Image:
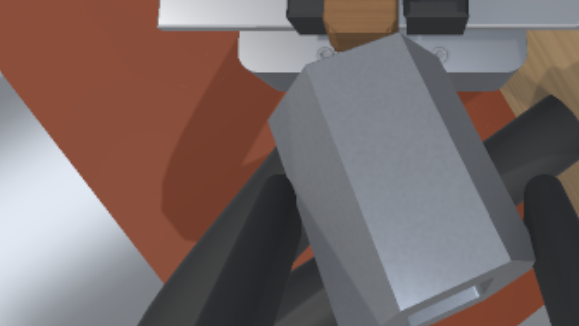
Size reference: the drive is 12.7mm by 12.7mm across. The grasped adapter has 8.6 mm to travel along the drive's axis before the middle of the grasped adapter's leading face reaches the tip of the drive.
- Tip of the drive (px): (361, 42)
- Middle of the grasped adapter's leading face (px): (355, 86)
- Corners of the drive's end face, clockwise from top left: (329, 31), (390, 30), (392, 53), (335, 53)
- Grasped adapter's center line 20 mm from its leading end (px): (401, 194)
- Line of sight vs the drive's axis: 67.6°
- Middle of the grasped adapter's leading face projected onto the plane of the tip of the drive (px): (356, 39)

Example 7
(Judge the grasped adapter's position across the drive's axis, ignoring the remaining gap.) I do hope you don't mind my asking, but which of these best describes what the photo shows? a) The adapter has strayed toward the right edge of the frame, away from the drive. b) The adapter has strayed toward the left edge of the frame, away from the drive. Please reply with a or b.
b

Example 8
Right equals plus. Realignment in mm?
0.9 mm

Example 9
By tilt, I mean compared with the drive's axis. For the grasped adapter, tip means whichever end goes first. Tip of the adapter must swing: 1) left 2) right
2

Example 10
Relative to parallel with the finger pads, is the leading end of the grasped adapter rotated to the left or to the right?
Left

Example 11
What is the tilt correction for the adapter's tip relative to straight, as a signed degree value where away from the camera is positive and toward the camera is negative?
-8.6°

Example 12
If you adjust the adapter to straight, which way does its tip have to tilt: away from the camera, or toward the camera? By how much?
Toward the camera, 8.6 degrees

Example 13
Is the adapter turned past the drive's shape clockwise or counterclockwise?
clockwise
